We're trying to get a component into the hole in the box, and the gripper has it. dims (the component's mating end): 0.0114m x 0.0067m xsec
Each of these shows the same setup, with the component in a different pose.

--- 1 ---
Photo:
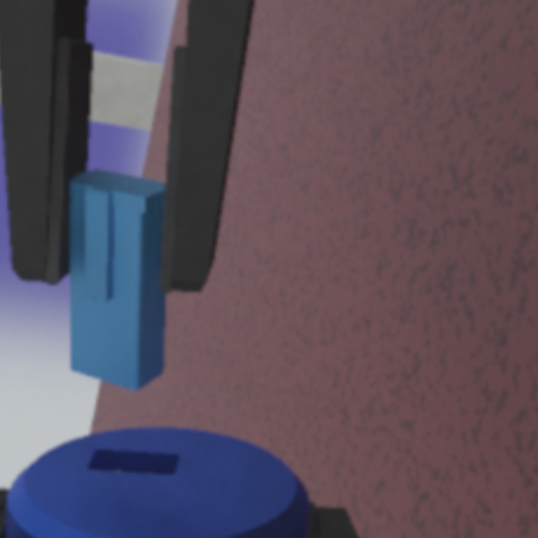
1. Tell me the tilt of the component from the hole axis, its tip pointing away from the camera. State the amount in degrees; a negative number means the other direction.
9
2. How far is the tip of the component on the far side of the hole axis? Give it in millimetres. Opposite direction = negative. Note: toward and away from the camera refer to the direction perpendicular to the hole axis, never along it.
0.5
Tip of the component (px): (117, 372)
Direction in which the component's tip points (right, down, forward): [-0.06, 0.97, 0.25]

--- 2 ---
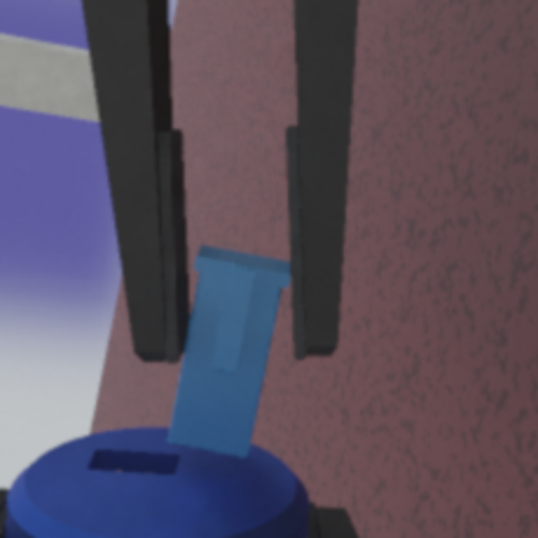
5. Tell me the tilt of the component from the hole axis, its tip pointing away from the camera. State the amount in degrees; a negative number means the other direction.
3
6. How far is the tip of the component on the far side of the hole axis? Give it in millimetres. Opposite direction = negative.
2.9
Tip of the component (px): (209, 441)
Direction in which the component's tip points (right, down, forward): [-0.19, 0.97, 0.13]

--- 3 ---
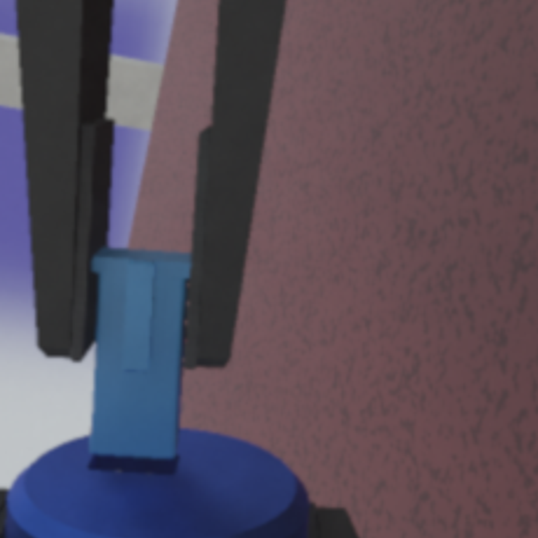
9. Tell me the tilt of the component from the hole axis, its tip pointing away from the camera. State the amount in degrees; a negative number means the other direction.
0
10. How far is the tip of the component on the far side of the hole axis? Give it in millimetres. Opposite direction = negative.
0.0
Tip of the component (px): (135, 447)
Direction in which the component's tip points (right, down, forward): [-0.07, 0.99, 0.09]

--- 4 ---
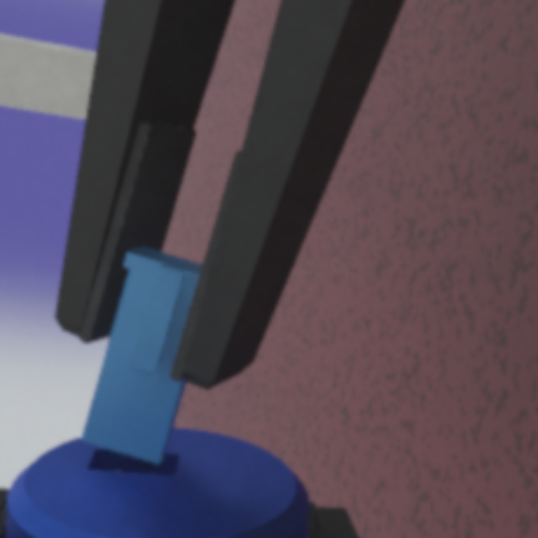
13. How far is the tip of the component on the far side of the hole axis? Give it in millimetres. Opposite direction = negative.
2.4
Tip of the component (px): (124, 444)
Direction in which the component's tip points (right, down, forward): [-0.28, 0.96, 0.07]

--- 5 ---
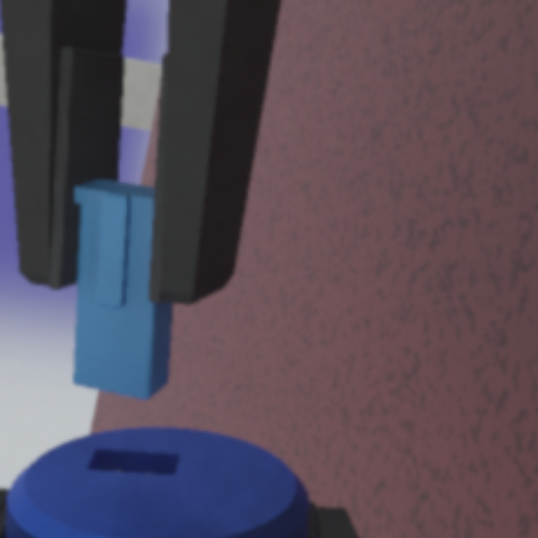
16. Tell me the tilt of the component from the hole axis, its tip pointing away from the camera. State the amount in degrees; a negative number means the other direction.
4
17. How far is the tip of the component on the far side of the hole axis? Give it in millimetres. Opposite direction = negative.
-0.9
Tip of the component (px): (120, 384)
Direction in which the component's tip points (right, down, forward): [-0.08, 0.98, 0.16]

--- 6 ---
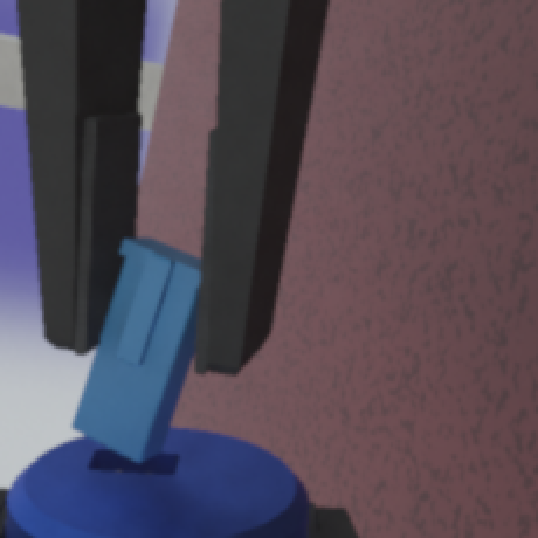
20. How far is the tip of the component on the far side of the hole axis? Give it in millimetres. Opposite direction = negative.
-0.8
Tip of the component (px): (116, 440)
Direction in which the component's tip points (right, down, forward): [-0.32, 0.94, 0.08]

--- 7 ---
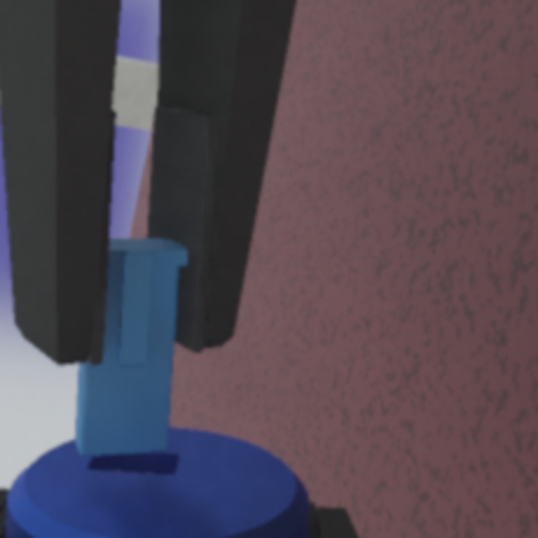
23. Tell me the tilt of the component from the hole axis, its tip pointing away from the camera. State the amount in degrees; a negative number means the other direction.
1
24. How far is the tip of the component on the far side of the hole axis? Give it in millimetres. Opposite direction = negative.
-4.4
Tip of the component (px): (120, 444)
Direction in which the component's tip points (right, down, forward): [-0.07, 0.99, 0.10]

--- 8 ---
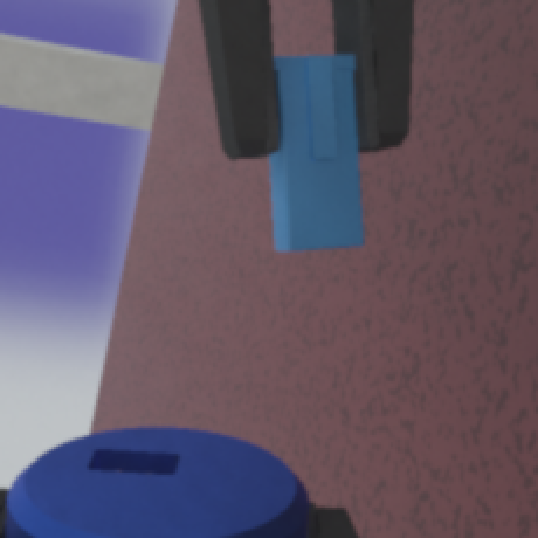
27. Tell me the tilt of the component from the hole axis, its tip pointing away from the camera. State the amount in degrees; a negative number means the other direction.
-8
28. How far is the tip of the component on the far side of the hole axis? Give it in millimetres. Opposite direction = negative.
5.4
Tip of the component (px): (319, 248)
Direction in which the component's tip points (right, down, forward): [0.06, 1.00, -0.05]
